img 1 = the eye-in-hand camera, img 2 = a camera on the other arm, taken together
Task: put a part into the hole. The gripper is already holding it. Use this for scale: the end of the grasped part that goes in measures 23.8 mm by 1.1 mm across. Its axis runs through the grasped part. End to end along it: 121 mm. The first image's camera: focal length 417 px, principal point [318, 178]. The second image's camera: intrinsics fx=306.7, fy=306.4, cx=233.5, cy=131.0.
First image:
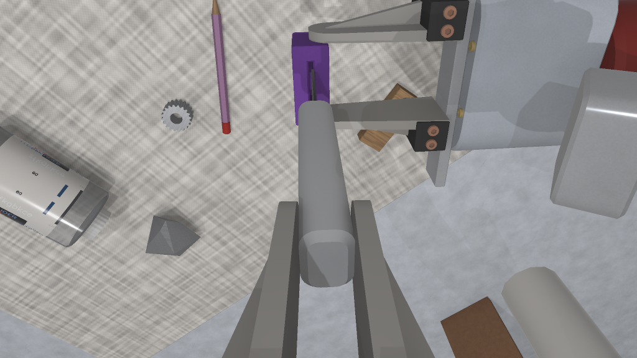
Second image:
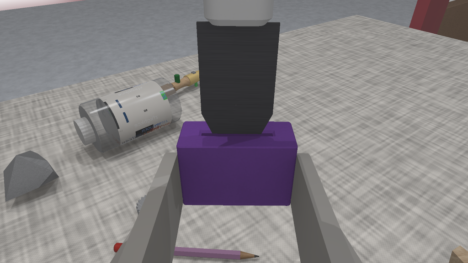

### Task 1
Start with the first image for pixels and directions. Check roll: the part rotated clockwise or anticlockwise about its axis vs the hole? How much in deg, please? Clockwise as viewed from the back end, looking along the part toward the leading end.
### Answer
0°

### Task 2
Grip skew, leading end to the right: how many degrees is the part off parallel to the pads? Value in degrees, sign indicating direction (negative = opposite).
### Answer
-3

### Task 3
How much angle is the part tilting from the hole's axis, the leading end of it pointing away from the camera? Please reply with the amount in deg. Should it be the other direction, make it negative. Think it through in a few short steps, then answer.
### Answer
If it were straight, the part would be seen about 21° from end-on
It's seen about 20° from end-on
Its back end leans 21 - 20 = 1° nearer to the camera, so its leading end points further from the camera
=> +1

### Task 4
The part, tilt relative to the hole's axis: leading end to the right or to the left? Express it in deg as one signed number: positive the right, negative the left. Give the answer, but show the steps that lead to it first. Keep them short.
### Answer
Leading end at [312, 88]
50 mm back along its center line: [316, 134]
If it were straight, that would be at [316, 135]
The difference has a component of 0.2 px to the right
At about 2.6 px/mm, that's 0.2 / 2.6 = 0.1 mm
Its back end leans asin(0.1 / 50) = 0° that way
=> 0
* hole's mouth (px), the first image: [311, 87]
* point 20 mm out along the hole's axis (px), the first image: [312, 104]
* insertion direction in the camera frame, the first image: [-0.04, -0.54, 0.84]
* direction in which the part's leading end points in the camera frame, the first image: [-0.04, -0.54, 0.84]
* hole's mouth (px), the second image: [237, 133]
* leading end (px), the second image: [236, 133]
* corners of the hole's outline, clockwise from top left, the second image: [201, 131], [272, 131], [273, 135], [201, 134]
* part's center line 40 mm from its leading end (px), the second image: [238, 12]
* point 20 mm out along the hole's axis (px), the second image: [237, 79]
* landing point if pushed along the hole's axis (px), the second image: [236, 133]
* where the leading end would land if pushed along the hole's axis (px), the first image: [312, 88]
